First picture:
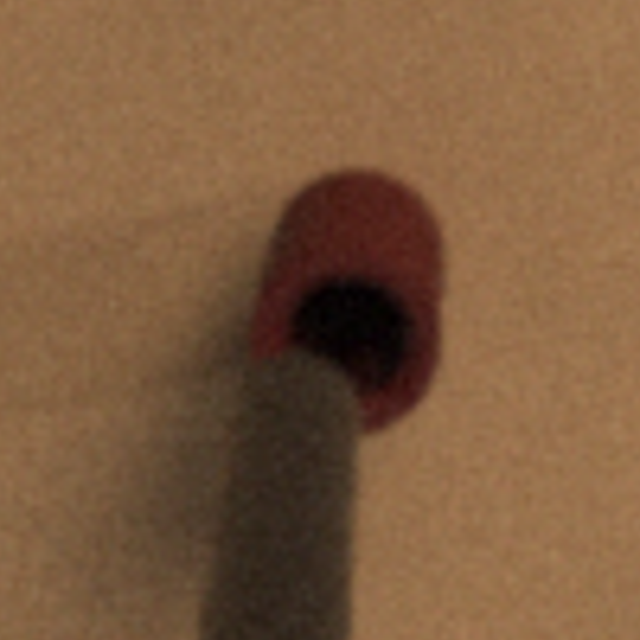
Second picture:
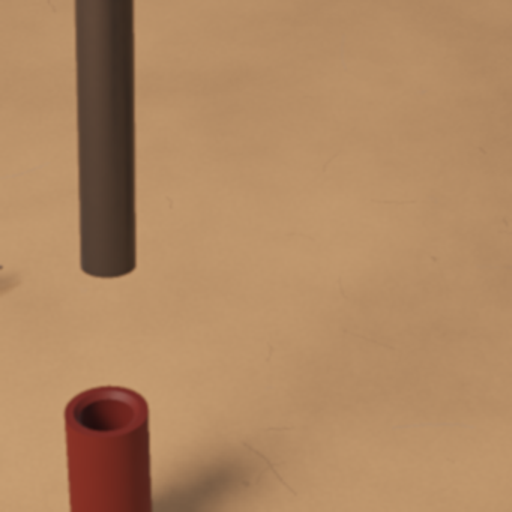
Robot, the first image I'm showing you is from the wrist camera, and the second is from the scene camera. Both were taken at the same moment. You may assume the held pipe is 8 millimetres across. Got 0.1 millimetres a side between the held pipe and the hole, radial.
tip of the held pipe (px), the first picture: [293, 416]
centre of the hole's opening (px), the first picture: [345, 344]
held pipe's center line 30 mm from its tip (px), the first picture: [275, 616]
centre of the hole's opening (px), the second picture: [106, 410]
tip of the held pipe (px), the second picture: [108, 265]
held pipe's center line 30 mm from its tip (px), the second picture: [105, 71]
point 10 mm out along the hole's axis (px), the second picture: [104, 357]
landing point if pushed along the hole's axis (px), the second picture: [115, 422]
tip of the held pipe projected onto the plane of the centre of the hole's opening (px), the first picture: [312, 308]

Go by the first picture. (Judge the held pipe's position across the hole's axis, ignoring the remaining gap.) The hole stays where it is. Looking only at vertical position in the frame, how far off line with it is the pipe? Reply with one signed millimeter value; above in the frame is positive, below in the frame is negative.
+2.4 mm

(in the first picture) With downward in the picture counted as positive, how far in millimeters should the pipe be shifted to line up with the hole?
+2.4 mm

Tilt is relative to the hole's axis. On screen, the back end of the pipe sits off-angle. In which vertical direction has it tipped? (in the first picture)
Down

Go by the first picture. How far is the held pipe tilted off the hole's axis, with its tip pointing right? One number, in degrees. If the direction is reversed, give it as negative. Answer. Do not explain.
-1

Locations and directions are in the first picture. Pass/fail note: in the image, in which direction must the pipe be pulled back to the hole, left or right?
Right

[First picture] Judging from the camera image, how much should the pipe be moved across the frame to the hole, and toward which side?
2.2 mm toward the right

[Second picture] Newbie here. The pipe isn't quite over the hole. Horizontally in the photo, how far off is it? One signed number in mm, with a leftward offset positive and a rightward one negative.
-1.2 mm

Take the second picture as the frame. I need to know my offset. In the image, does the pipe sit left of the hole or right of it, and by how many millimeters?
Right of it, 1.2 mm

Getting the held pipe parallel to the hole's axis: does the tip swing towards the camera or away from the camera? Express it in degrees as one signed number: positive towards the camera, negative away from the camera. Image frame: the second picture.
-6

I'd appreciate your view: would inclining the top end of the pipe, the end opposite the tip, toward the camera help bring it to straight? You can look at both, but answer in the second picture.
Yes
